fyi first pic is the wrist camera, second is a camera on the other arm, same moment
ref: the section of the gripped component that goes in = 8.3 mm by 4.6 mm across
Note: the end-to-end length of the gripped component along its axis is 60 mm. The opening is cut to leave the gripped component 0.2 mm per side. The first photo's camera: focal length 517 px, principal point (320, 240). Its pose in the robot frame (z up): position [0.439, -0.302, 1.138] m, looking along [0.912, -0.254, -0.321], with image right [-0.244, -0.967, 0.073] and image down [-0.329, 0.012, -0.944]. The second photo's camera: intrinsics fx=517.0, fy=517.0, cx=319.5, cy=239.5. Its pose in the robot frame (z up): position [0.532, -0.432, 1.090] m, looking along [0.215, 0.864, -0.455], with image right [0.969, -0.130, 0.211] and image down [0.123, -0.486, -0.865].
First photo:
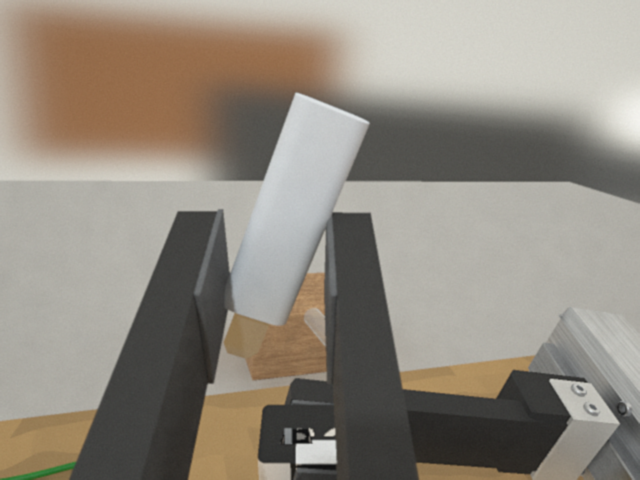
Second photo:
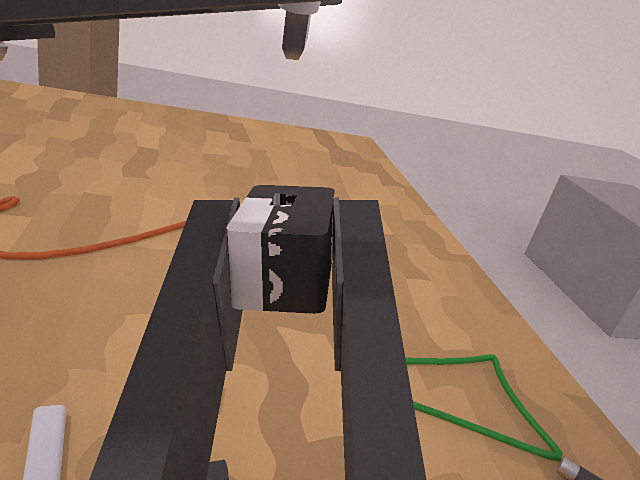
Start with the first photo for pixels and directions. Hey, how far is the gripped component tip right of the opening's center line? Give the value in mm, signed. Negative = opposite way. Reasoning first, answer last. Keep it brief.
Tip at (237, 352), opening at (296, 435)
Gap along the axis ≈ 28.4 mm
Pushed straight in, it lands at (244, 434)
Its miss has a component of 52.2 px left
Scale that way ≈ 3.83 px/mm
Offset = 52.2 / 3.83 = 13.6 mm
Final answer: -13.6

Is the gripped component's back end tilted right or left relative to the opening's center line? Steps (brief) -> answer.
Tip at (237, 352)
50 mm back along its center line: (314, 155)
If it were straight, that would be at (220, 150)
The difference has a component of 94.4 px right
At about 5.13 px/mm, that's 94.4 / 5.13 = 18.4 mm
Its back end leans asin(18.4 / 50) = 22° that way, so its tip points left
Final answer: Right

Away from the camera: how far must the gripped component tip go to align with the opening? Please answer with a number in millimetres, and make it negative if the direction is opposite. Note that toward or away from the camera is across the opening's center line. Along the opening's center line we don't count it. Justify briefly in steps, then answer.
The first photo: tip at (237, 352), opening at (296, 435)
The second photo: tip at (293, 55), opening at (283, 199)
Let g be the gap along the axis, d the offset away from the first photo's camera, and s the offset to the right in the first photo
s ≈ -13.6 mm
In the first photo it looks 18.6 mm out along the axis: 0.63 g + 0.78 d + 0.06 s = 18.6
In the second photo it looks 31.3 mm out along the axis: 0.95 g - 0.01 d - 0.32 s = 31.3
Solving: g = 28.4 mm, d = 2.0 mm
Final answer: -2.0

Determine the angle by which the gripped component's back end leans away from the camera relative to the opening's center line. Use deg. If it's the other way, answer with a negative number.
8
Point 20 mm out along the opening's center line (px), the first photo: (296, 380)
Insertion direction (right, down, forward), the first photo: [-0.02, 0.86, 0.51]
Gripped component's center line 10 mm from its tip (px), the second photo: (299, 9)
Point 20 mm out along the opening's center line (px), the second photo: (282, 104)
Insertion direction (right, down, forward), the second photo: [-0.02, 0.92, 0.40]
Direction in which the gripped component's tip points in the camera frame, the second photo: [-0.16, 0.70, 0.70]
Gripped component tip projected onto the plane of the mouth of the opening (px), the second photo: (293, 180)

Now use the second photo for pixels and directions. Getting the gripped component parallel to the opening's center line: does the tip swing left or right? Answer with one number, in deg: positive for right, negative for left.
7

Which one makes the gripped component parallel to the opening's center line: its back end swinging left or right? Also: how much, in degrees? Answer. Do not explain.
Left, 7°
